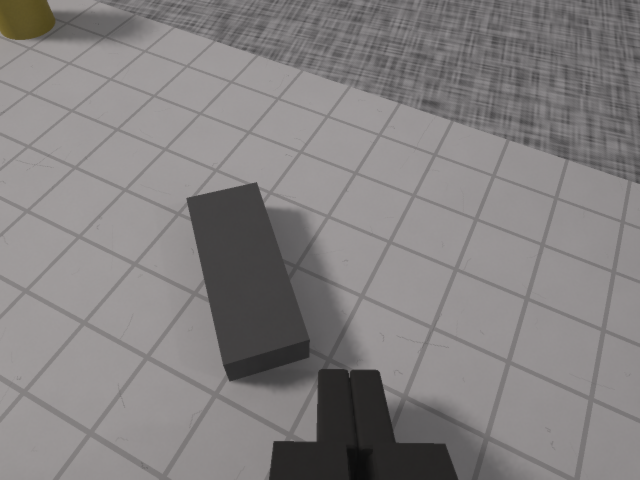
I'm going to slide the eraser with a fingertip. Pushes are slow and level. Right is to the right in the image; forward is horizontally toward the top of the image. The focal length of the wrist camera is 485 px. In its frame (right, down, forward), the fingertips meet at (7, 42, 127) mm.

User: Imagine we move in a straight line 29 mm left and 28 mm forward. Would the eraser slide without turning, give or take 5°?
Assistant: No
